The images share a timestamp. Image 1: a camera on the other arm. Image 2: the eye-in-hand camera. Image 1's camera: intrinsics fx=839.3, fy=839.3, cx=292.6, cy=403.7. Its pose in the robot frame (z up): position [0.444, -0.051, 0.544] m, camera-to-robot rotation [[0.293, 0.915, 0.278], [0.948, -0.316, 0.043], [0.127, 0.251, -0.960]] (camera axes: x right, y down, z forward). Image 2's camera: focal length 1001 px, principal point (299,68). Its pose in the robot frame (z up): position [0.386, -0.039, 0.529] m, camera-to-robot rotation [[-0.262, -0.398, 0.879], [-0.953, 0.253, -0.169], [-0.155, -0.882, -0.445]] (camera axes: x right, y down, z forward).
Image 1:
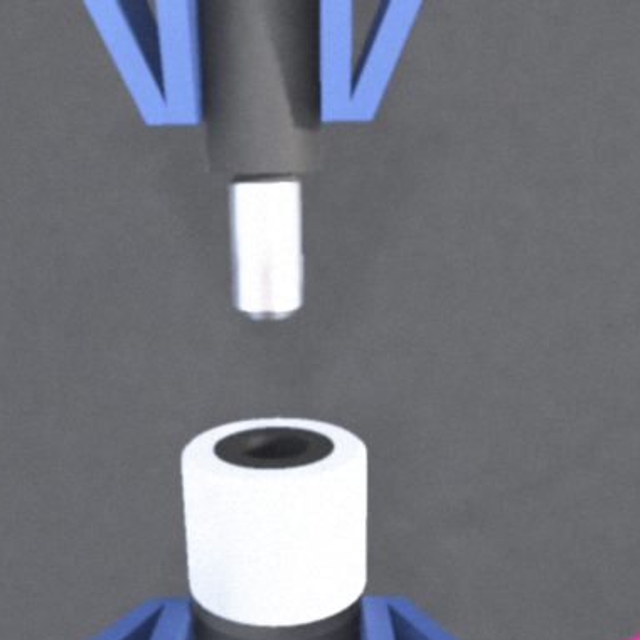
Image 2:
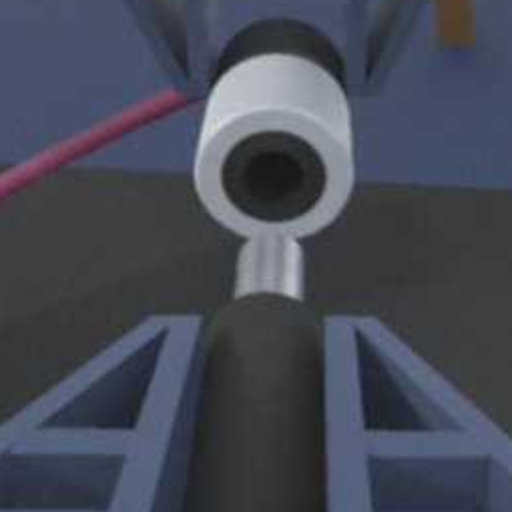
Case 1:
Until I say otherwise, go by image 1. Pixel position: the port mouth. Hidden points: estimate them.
(273,446)

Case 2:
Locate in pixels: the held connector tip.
(268,314)

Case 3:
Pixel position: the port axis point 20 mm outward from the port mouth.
(267,196)

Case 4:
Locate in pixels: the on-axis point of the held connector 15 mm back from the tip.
(262,115)

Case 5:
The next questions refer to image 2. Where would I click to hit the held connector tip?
(272,255)

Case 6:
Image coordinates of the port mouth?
(273,177)

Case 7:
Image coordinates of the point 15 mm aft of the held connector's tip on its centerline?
(264,375)

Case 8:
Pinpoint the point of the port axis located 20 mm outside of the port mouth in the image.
(264,309)

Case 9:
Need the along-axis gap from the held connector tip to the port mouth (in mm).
10.8

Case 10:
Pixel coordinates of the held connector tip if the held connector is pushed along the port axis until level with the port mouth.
(276,189)

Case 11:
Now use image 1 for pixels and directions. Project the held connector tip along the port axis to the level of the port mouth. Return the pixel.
(271,441)

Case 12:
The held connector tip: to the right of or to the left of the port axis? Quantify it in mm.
0.2 mm left

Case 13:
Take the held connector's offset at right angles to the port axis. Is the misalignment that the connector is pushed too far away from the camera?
Yes

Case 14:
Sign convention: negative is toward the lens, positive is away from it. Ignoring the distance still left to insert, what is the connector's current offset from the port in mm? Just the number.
1.4

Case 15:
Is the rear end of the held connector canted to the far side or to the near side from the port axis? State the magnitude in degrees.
0°

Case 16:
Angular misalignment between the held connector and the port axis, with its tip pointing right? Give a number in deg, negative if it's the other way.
0

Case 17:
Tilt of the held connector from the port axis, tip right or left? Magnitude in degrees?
0°

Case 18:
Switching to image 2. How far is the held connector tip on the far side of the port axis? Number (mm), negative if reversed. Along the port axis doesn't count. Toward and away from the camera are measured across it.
1.3

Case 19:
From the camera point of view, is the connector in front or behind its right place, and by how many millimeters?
Behind, 1.3 mm
